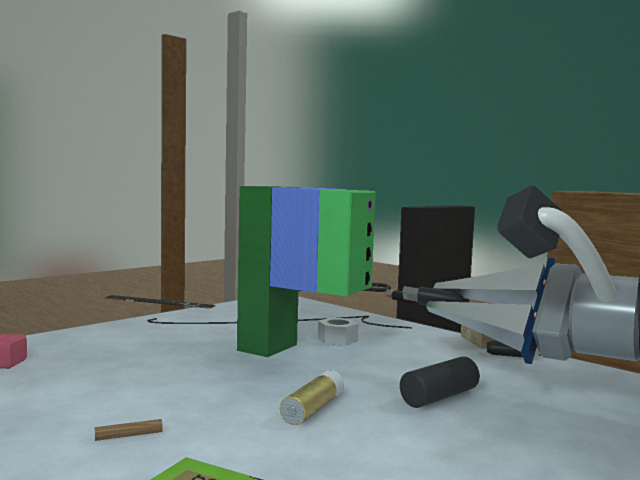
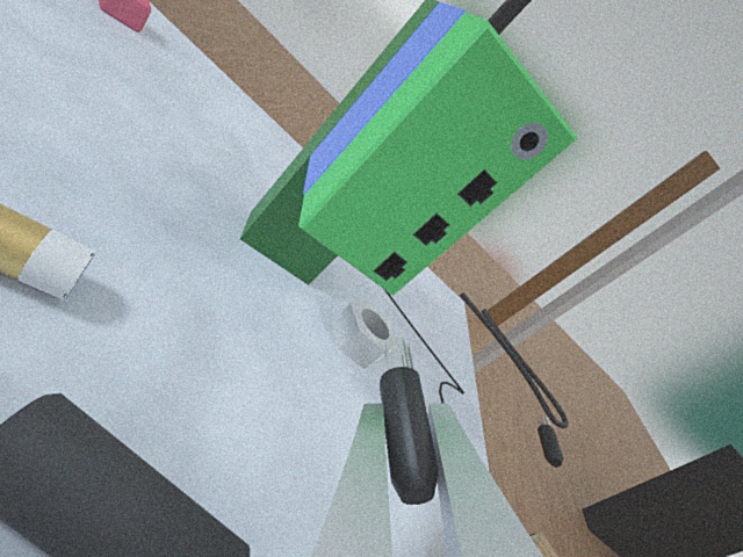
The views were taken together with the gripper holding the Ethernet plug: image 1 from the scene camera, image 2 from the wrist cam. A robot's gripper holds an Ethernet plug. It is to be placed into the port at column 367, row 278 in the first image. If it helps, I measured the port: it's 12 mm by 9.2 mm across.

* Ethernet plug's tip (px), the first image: [403, 292]
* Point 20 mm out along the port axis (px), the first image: [386, 280]
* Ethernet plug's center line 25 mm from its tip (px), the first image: [429, 296]
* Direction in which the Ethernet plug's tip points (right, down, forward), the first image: [-0.91, -0.12, 0.40]
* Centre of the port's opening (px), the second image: [390, 266]
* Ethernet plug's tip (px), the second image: [393, 347]
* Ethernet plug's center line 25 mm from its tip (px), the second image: [403, 405]
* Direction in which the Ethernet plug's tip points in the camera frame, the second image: [-0.07, -0.68, 0.73]
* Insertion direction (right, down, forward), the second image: [-0.03, -0.60, 0.80]
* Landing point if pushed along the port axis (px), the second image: [386, 292]
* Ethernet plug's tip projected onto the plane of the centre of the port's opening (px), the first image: [370, 288]
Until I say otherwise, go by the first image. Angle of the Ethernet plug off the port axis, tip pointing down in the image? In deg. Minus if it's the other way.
-2
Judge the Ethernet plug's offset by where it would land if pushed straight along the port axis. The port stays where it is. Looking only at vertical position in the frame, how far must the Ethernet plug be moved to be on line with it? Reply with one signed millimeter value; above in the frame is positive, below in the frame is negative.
+9.0 mm
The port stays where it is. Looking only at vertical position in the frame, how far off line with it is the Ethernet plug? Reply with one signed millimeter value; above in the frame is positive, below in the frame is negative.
-9.0 mm
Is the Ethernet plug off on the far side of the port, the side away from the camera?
Yes
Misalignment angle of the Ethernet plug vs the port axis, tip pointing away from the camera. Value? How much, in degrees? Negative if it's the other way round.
-6
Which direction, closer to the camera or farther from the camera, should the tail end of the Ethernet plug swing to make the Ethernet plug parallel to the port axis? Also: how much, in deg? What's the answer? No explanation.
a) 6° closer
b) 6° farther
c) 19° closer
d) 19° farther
a
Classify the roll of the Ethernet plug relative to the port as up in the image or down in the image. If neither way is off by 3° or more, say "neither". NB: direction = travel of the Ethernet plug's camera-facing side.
Down
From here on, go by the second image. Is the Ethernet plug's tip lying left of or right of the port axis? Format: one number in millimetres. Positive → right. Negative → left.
-3.0
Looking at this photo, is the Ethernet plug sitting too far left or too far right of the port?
It's sitting too far left.
